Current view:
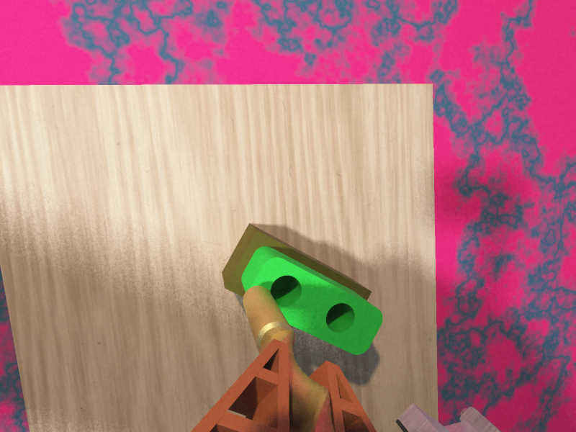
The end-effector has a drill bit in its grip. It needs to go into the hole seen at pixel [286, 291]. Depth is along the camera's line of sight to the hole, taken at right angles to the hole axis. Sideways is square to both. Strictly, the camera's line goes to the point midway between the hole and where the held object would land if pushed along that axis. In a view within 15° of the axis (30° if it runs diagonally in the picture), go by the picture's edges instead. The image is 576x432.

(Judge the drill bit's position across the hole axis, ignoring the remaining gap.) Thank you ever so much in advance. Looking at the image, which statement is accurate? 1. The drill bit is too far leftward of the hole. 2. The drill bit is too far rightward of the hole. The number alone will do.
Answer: 1
